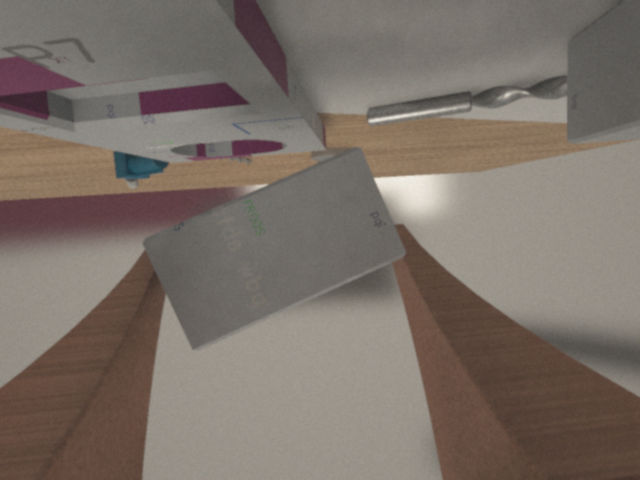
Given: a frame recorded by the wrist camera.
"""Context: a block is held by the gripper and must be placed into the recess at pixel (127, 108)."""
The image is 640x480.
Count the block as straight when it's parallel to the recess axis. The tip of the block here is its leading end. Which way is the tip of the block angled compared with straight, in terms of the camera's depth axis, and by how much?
Away from the camera, 9°

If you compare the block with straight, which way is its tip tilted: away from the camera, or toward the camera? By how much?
Away from the camera, 9 degrees

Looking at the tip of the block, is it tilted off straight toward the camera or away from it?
Away

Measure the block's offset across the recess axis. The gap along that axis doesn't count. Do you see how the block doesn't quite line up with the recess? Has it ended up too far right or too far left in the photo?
It's ended up too far right.

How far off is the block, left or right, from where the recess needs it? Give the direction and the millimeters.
25.7 mm right

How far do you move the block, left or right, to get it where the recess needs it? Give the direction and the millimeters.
25.7 mm left

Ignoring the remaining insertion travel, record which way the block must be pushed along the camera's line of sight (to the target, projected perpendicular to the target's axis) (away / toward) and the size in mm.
Away, 14.7 mm

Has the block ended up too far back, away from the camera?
No

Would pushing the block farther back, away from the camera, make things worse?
No

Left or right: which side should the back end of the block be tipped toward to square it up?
Left

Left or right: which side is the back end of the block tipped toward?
Right

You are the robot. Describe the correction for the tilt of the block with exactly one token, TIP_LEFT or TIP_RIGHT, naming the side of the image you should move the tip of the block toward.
TIP_RIGHT
